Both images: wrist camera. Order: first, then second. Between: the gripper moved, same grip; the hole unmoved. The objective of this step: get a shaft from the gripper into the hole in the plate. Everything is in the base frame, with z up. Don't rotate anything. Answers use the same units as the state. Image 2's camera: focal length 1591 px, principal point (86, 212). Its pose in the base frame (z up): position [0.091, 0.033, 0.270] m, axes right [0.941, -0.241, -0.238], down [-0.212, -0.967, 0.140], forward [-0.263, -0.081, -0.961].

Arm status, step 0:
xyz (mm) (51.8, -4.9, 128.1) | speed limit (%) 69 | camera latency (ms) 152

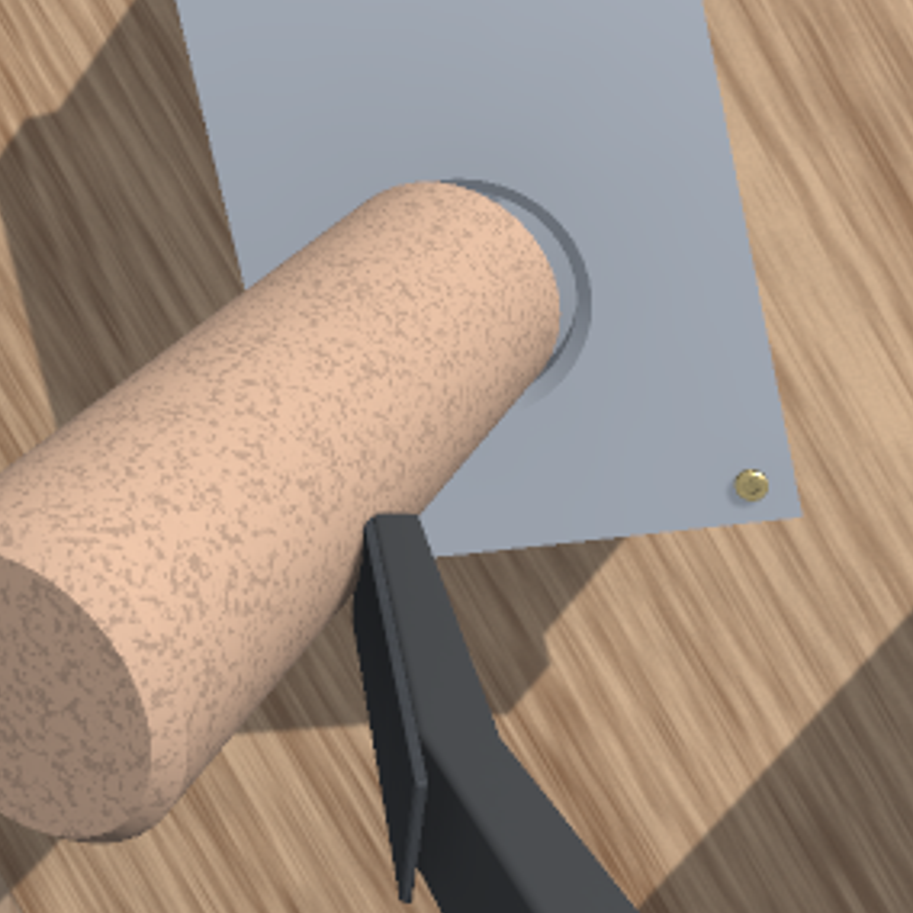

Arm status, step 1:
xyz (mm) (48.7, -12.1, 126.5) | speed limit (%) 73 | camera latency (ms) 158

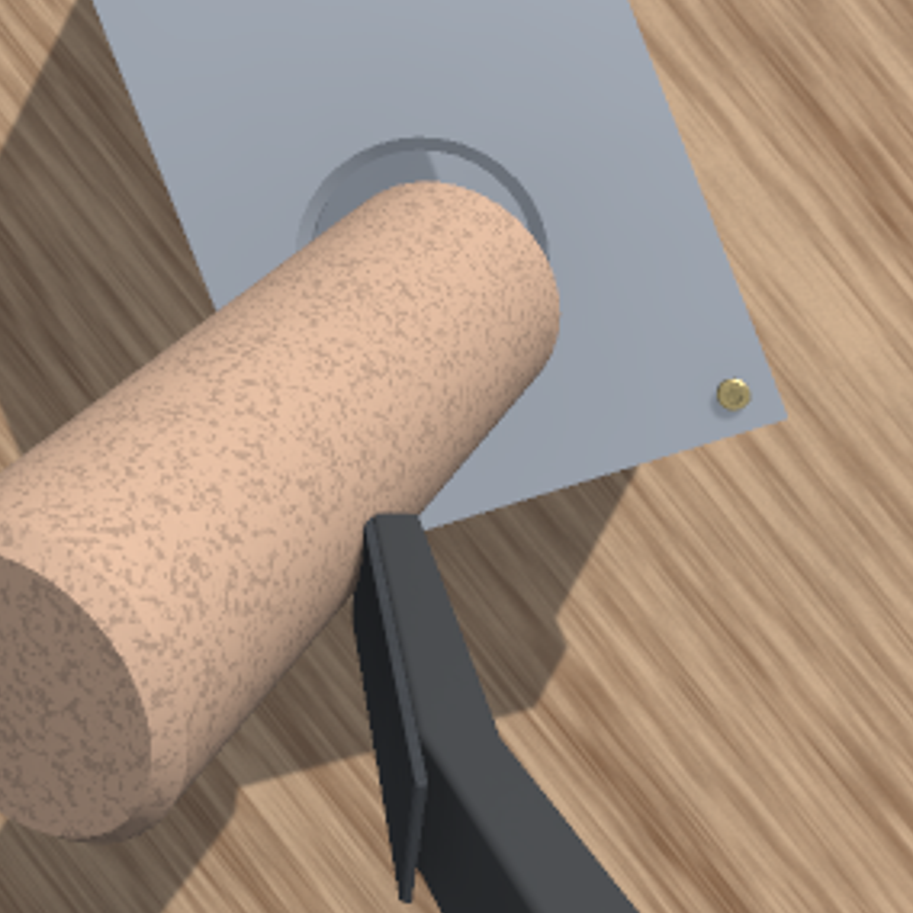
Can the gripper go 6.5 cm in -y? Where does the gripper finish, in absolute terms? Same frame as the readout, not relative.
(48.7, -77.1, 126.5)
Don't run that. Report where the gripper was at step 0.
(51.8, -4.9, 128.1)
